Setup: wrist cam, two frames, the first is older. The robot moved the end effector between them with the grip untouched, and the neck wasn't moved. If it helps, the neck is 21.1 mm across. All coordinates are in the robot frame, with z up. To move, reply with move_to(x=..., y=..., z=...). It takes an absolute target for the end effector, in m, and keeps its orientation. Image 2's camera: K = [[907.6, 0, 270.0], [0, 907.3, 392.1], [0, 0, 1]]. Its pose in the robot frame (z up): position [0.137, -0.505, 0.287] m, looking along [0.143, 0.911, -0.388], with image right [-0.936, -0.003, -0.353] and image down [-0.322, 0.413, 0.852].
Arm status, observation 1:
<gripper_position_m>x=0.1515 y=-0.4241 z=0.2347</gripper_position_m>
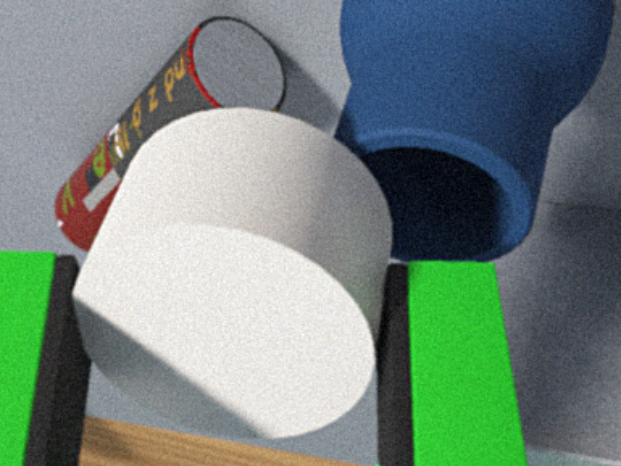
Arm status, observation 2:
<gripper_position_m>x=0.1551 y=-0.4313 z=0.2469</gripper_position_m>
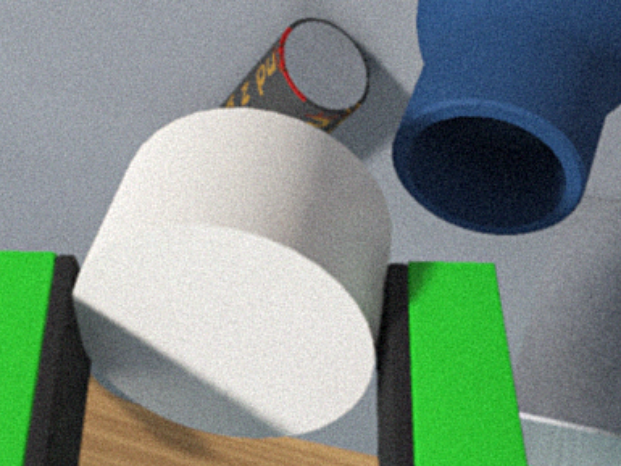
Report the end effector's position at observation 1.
x=0.1515 y=-0.4241 z=0.2347
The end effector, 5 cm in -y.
move_to(x=0.1551, y=-0.4813, z=0.2469)
